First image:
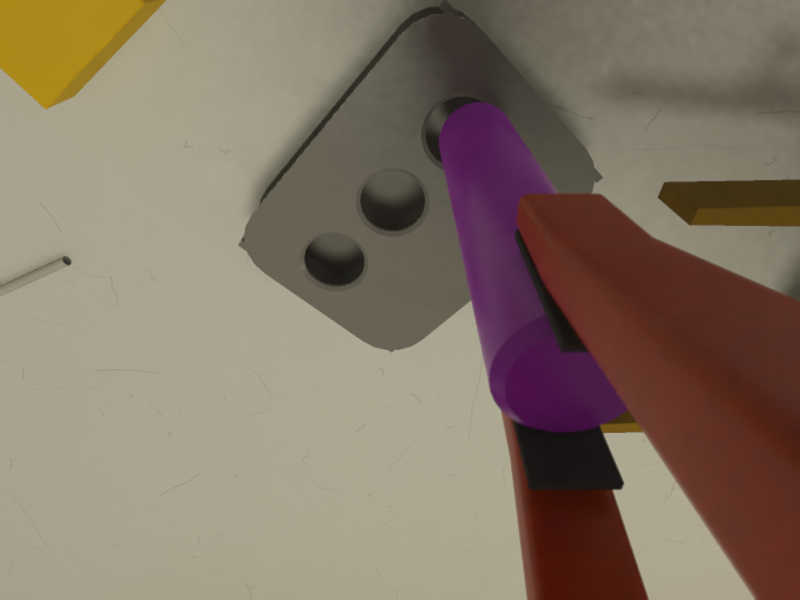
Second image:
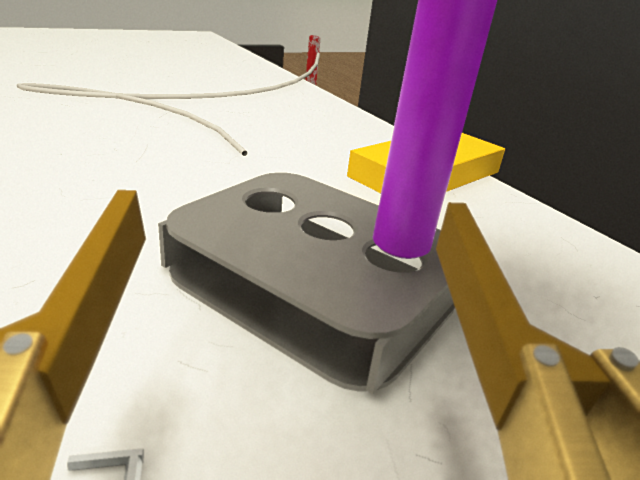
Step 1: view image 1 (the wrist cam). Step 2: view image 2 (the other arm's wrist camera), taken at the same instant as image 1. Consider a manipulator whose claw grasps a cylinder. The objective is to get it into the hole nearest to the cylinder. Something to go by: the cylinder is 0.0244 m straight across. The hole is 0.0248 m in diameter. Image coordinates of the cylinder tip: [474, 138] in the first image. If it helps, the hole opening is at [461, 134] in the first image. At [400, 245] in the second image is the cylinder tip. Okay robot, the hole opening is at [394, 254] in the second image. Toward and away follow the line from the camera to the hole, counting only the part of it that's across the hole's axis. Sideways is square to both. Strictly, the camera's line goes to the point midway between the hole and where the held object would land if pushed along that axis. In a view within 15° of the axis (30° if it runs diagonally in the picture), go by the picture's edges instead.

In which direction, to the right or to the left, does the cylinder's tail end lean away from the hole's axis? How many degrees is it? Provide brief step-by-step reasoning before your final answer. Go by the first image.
Leading end at [474, 138]
50 mm back along its center line: [499, 197]
If it were straight, that would be at [498, 199]
The difference has a component of 1.5 px to the right
At about 4.06 px/mm, that's 1.5 / 4.06 = 0.4 mm
Its tail end leans asin(0.4 / 50) = 0° that way
Answer: 0°
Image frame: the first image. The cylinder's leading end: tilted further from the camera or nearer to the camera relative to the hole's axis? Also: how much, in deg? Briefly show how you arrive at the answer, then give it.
If it were straight, the cylinder would be seen about 19° from end-on
It's seen about 18° from end-on
Its tail end leans 19 - 18 = 1° nearer to the camera, so its leading end points further from the camera
Answer: further, 1°
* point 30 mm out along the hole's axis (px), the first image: [470, 165]
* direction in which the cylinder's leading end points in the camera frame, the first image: [0.00, -0.56, 0.83]
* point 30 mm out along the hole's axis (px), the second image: [407, 191]
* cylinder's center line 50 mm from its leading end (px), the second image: [427, 129]
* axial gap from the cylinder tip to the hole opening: 6.9 mm
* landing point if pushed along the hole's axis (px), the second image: [397, 259]
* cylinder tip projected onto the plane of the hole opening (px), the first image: [472, 132]
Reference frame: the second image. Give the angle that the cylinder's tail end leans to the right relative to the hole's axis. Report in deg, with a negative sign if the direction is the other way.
+1
